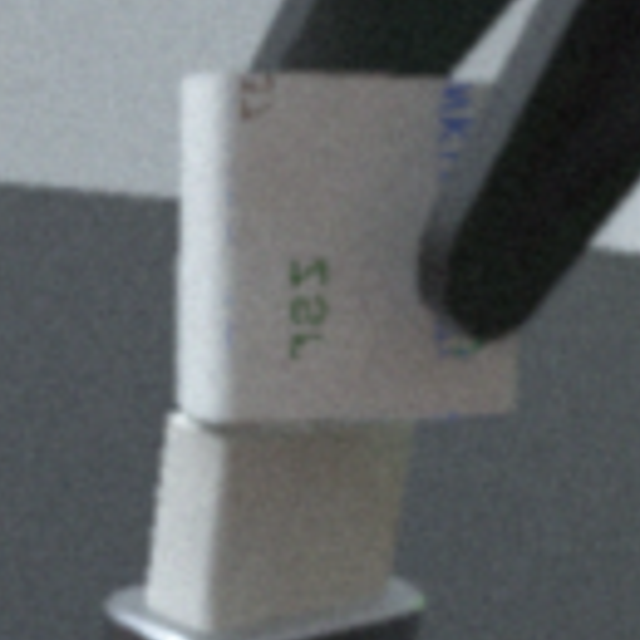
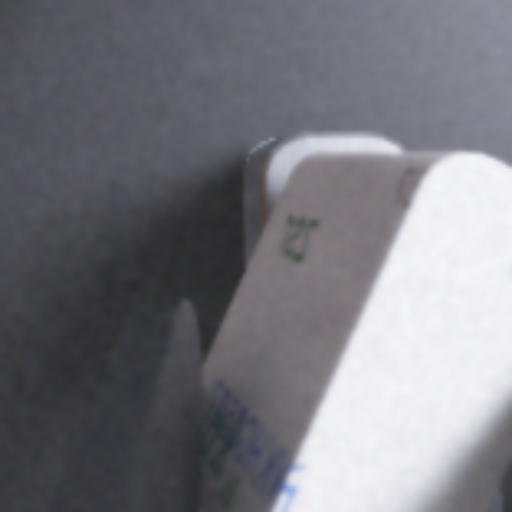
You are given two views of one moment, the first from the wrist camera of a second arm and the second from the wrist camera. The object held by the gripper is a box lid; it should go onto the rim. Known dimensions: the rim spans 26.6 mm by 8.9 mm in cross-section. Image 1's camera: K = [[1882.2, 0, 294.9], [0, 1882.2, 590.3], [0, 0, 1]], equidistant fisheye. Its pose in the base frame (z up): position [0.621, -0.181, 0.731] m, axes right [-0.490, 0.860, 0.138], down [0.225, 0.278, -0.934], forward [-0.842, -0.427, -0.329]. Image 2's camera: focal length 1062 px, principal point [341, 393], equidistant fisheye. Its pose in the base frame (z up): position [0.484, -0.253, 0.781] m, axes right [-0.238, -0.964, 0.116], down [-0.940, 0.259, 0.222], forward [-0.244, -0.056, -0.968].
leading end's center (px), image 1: [349, 412]
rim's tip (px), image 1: [296, 417]
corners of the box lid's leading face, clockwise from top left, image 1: [171, 411], [465, 400], [527, 415], [217, 426]
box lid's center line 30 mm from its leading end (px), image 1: [352, 89]
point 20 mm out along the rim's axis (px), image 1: [326, 211]
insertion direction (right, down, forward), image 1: [-0.14, 0.93, 0.33]
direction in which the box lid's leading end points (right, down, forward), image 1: [-0.01, 0.98, 0.21]
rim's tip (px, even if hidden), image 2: [364, 321]
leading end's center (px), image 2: [297, 329]
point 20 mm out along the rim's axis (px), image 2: [402, 364]
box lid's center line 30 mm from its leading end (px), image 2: [425, 409]
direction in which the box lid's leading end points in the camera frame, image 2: [-0.30, -0.22, 0.93]
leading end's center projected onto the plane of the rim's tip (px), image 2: [295, 325]
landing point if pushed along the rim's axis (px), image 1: [346, 434]
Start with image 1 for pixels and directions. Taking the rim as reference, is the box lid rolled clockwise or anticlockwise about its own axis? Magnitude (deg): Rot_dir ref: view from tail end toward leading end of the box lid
clockwise, 25.6°
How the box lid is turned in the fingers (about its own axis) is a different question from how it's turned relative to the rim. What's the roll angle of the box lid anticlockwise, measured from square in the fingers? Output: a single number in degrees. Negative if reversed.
-25.6
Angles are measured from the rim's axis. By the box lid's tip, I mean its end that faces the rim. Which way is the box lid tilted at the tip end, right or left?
Right
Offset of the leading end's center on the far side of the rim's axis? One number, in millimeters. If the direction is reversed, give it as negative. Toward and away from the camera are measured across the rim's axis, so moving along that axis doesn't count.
-4
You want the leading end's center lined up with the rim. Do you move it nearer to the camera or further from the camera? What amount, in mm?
further, 4 mm
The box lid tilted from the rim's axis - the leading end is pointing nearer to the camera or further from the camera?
nearer
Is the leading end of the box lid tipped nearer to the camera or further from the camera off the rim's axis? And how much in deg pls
nearer, 7.2°
